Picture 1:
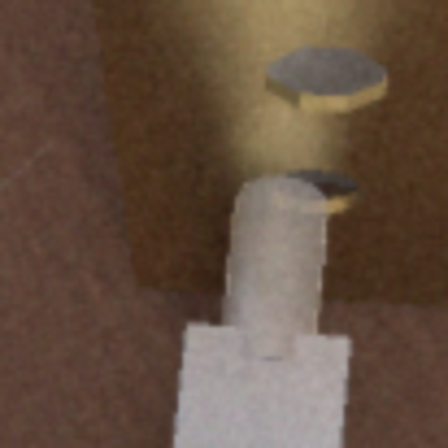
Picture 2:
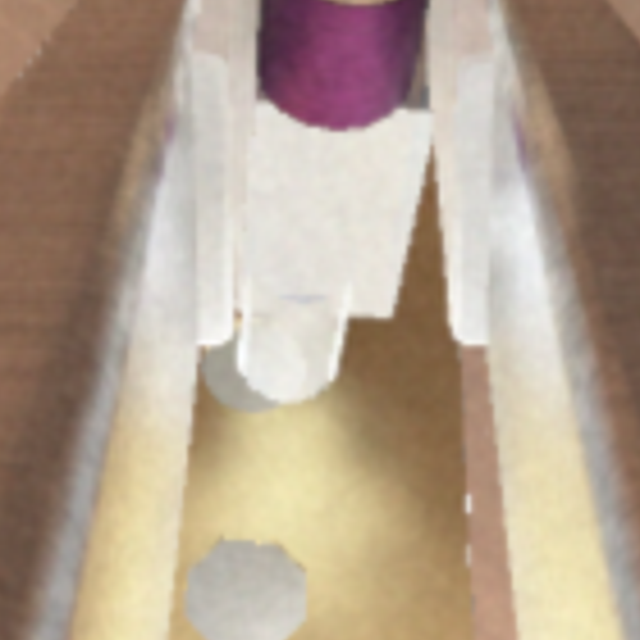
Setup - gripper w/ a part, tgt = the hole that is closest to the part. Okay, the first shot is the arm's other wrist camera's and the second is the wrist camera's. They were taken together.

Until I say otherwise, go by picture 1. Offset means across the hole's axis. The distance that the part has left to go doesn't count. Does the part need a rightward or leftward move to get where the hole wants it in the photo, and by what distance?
Rightward, 3.1 mm
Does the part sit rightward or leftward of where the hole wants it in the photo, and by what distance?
Leftward, 3.1 mm
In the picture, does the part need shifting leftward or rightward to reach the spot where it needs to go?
It needs shifting rightward.
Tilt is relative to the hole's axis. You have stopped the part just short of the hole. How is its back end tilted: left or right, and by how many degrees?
Left, 2°
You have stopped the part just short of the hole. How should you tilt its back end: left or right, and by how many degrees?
Right, 2°
